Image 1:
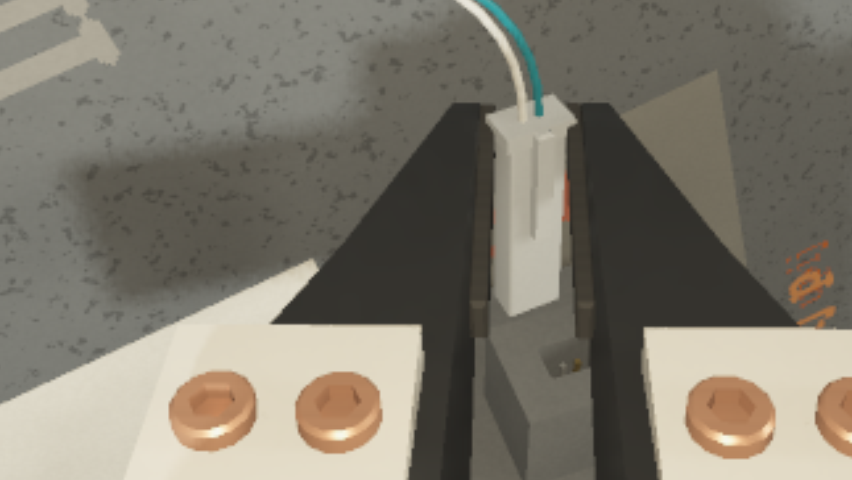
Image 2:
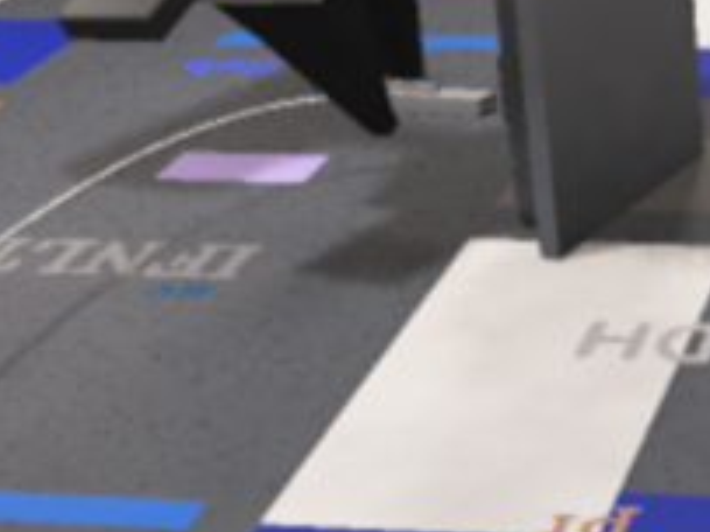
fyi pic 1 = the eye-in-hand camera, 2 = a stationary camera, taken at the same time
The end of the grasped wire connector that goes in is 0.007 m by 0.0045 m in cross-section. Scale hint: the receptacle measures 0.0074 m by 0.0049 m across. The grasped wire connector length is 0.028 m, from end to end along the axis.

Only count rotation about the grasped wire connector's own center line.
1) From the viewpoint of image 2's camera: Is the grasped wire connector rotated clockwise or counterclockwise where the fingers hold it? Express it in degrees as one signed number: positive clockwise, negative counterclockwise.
29
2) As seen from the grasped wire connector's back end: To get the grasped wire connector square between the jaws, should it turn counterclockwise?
No
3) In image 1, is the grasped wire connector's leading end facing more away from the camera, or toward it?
Away
